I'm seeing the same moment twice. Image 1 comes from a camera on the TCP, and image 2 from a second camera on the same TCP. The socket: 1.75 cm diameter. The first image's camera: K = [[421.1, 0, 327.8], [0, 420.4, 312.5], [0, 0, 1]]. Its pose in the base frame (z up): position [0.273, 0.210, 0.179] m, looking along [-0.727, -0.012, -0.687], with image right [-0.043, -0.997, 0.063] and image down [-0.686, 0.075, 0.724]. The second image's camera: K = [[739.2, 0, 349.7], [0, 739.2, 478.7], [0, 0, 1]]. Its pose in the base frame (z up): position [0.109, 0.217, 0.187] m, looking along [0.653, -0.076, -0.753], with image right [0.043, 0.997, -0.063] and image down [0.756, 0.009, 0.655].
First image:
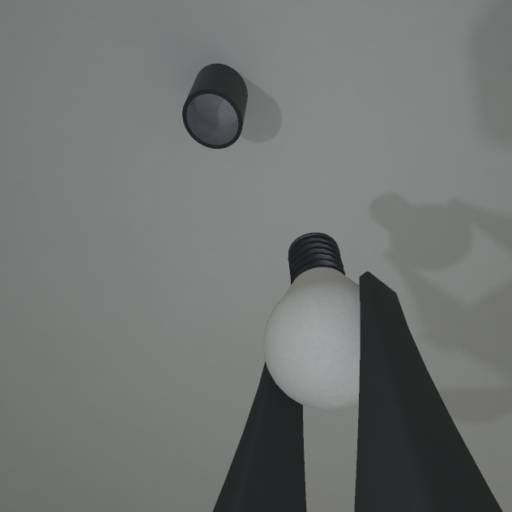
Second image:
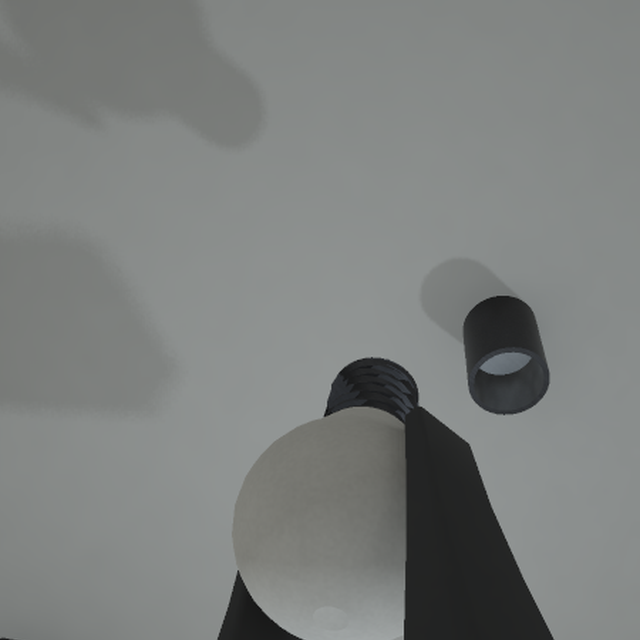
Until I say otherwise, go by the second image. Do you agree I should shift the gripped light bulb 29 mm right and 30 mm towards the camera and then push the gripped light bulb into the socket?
No. That move goes the wrong way. Tilt the gripped light bulb's back end 4 deg right and 2 deg away from the camera, pivoting on its leading end. Shift the gripped light bulb 29 mm right and 30 mm away from the camera. Then guide it straight in.
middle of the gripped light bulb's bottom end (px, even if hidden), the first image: [313, 252]
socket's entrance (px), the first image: [212, 120]
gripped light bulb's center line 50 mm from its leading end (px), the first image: [336, 383]
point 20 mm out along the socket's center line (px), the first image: [204, 146]
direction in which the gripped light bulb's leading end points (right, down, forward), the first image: [-0.13, -0.74, 0.66]
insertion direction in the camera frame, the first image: [-0.06, -0.72, 0.69]
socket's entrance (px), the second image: [508, 382]
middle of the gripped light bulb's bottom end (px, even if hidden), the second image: [375, 394]
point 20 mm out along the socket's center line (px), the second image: [517, 430]
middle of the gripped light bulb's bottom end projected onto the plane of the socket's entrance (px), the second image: [382, 287]
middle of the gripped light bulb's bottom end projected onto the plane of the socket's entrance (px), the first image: [309, 182]
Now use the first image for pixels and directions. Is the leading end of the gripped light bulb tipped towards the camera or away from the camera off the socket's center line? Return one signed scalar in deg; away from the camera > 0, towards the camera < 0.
-1
